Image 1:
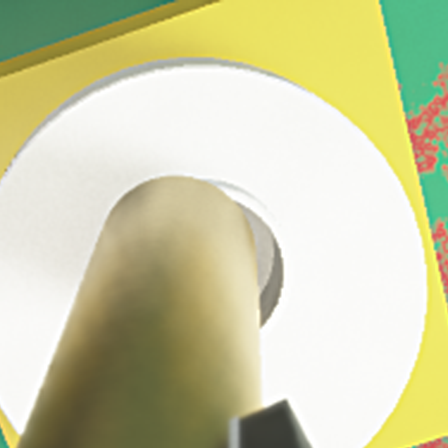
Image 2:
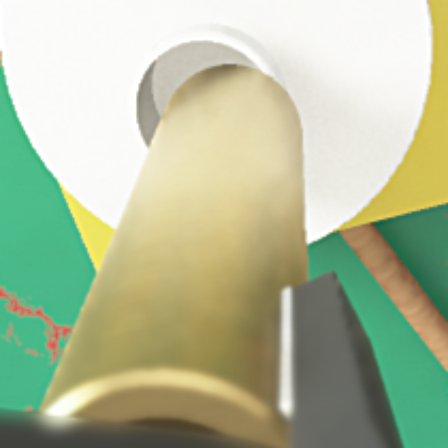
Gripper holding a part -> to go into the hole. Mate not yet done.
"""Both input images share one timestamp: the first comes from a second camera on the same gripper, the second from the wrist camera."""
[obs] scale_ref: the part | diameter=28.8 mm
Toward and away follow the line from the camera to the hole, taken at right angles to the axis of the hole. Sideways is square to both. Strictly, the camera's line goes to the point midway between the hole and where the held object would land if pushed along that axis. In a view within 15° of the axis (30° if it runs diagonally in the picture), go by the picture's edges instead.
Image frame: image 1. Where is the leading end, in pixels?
(177, 256)
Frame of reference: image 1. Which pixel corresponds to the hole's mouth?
(206, 276)
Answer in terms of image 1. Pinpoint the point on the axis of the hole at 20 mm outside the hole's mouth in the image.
(213, 304)
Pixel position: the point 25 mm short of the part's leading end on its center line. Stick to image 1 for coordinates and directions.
(170, 297)
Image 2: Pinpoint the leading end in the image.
(231, 137)
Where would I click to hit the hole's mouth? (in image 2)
(206, 114)
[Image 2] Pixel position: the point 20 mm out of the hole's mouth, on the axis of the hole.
(189, 145)
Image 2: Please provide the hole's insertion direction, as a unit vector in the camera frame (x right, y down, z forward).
[0.10, -0.54, 0.84]
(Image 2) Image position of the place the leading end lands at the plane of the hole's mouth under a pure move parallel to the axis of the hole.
(232, 135)
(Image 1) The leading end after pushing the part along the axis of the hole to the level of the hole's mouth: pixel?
(177, 254)
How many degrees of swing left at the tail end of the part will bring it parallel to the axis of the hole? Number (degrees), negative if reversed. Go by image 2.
3
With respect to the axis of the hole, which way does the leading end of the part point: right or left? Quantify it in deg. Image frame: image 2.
3° left
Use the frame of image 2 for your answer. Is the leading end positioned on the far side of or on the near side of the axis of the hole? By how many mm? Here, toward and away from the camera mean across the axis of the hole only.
1.2 mm to the far side
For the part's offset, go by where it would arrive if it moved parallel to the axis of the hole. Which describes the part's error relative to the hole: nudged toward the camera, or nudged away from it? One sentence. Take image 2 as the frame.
It's nudged away from the camera.
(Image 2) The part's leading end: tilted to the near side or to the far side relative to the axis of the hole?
far side
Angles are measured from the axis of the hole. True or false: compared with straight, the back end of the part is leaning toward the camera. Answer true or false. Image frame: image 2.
true
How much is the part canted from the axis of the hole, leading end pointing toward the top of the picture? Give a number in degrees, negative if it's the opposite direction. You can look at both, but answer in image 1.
3
